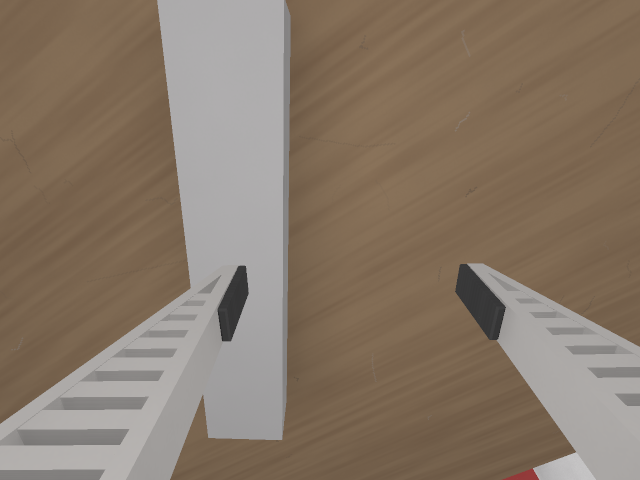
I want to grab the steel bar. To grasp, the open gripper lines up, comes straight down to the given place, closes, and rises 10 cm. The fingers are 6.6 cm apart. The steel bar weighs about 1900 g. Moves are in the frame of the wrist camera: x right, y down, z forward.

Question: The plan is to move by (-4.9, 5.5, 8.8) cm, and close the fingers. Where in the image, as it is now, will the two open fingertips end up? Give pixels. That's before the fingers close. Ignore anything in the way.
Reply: (196, 356) and (310, 355)

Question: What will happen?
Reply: It swings in the fingers, since they grip too far from its center of mass.
